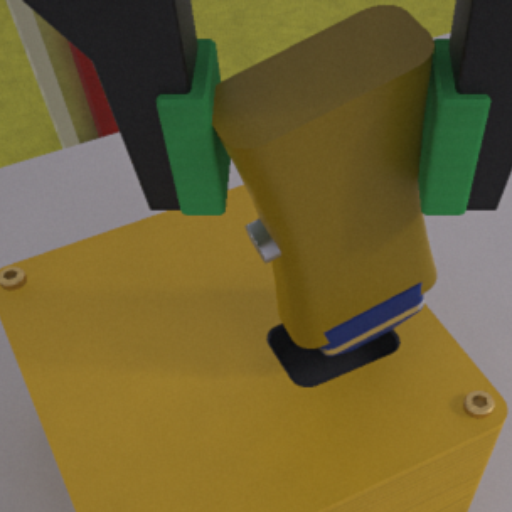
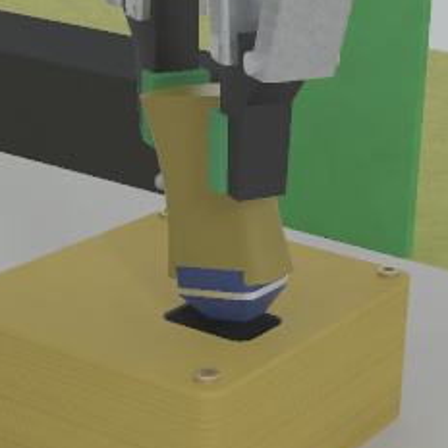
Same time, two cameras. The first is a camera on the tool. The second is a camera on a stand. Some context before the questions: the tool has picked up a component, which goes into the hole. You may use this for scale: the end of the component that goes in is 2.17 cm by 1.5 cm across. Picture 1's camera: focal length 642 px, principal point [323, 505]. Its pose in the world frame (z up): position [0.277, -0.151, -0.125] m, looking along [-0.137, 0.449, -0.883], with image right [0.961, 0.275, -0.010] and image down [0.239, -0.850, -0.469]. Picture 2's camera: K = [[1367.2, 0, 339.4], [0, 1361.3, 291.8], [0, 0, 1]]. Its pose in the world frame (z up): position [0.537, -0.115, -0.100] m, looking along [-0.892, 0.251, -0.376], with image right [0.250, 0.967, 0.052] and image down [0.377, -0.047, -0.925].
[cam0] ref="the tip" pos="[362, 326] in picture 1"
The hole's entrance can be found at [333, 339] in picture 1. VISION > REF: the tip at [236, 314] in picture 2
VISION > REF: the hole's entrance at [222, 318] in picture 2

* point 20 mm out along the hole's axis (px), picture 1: [333, 260]
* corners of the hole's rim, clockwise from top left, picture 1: [264, 332], [362, 293], [403, 346], [300, 389]
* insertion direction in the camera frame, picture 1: [0.01, 0.47, 0.88]
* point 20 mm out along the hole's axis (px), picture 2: [224, 236]
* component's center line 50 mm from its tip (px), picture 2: [205, 94]
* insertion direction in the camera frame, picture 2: [-0.05, 0.93, 0.38]
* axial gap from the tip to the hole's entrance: 0.0033 m
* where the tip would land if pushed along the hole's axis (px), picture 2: [236, 327]
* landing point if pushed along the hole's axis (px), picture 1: [362, 337]

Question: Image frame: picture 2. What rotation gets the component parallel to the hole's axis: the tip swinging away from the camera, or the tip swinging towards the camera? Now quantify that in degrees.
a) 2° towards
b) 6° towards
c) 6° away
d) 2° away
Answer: c

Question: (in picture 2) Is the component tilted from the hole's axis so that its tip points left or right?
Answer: right

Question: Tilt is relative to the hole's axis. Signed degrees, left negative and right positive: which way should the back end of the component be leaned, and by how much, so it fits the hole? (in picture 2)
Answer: +9°

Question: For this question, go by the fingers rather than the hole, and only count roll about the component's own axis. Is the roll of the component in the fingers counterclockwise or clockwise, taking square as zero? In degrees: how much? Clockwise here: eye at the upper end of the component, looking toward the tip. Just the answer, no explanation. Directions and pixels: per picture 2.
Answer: counterclockwise, 26°

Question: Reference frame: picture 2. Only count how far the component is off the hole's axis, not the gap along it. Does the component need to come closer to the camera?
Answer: No.

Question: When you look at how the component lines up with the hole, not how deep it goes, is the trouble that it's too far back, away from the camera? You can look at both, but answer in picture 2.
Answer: No

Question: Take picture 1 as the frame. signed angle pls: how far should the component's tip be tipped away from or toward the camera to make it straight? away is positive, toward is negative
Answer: -6°

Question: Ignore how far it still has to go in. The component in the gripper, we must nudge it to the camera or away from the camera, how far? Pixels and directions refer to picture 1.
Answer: To the camera, 0.8 mm.

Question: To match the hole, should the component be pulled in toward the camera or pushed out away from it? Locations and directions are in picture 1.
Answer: Pulled in
